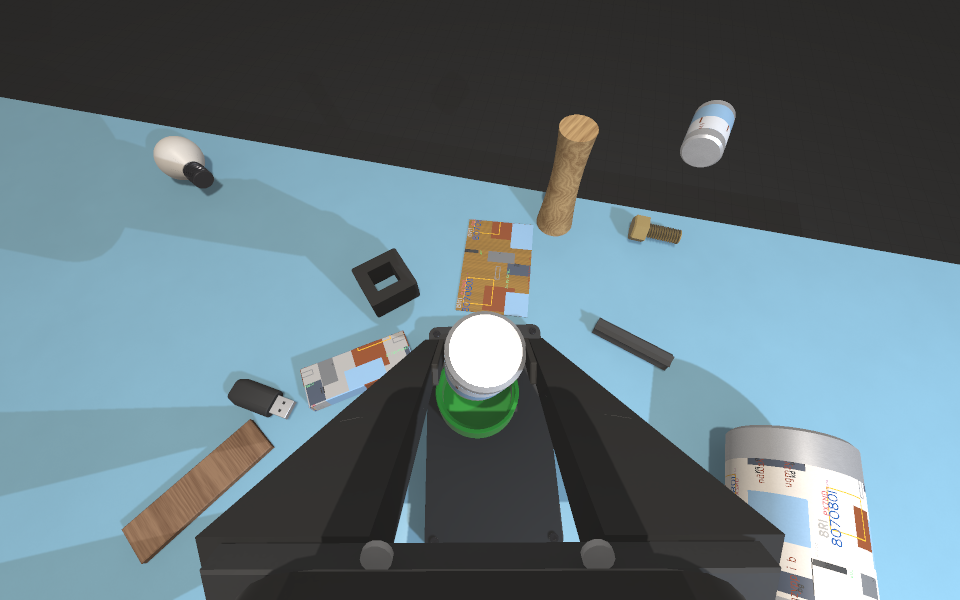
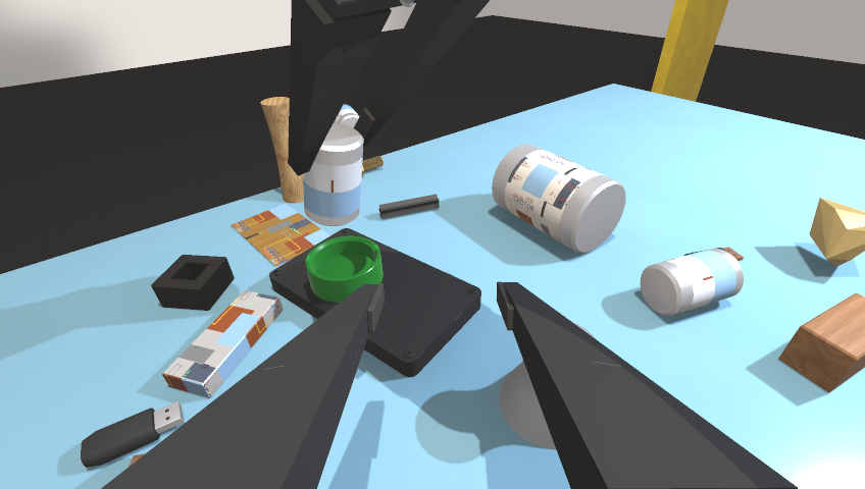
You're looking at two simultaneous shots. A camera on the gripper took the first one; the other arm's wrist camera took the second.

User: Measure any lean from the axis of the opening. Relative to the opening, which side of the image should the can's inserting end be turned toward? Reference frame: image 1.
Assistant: Right

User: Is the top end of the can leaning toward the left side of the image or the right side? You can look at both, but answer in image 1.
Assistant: Right side

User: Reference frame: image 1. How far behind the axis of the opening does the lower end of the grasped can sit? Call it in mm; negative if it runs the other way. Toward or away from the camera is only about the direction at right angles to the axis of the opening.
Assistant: 3

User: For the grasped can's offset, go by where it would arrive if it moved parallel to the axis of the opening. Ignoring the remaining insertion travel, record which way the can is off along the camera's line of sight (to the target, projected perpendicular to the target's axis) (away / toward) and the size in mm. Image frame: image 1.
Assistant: Away, 3 mm

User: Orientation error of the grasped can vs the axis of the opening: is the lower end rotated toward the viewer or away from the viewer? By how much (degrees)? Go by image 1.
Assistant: Away, 10 degrees
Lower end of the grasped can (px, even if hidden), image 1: (476, 368)
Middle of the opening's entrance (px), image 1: (477, 390)
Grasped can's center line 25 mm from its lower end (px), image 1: (480, 360)
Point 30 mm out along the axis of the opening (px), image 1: (477, 375)
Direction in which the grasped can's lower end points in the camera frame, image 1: [-0.07, 0.30, 0.95]
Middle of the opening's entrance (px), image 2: (343, 256)
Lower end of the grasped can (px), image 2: (332, 212)
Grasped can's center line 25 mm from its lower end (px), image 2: (332, 177)
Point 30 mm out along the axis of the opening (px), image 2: (336, 219)
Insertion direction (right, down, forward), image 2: [0.03, 0.82, 0.58]
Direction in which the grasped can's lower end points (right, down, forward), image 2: [-0.15, 0.78, 0.61]
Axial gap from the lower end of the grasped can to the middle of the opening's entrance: 34 mm
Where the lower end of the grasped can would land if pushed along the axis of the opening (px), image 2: (340, 255)
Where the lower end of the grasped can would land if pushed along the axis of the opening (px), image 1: (476, 385)

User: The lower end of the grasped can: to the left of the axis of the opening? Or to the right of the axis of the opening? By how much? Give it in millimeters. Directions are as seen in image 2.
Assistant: Left, 2 mm
